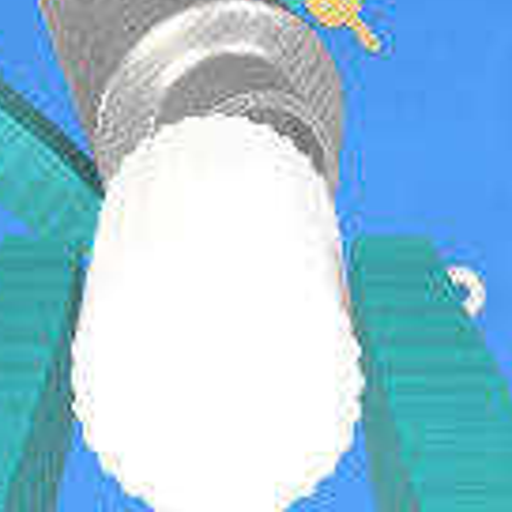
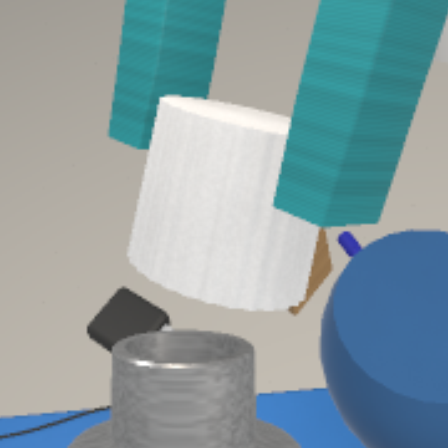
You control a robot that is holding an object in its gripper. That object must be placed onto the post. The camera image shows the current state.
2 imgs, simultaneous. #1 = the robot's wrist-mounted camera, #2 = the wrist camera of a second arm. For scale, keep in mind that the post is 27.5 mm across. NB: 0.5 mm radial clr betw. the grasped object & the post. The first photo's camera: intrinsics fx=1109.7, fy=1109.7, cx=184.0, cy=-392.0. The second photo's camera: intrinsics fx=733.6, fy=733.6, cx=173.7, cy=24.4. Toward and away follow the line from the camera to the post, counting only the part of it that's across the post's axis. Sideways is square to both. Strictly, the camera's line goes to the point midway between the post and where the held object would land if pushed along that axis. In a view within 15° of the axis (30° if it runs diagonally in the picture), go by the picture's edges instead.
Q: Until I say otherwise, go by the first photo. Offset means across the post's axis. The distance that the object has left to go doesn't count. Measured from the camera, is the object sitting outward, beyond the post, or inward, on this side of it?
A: Inward
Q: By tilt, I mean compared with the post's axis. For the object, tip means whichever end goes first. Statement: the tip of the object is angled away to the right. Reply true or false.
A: true
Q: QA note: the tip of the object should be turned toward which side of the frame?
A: Left
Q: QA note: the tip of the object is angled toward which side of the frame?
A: Right
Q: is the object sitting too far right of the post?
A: no
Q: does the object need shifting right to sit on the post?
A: yes
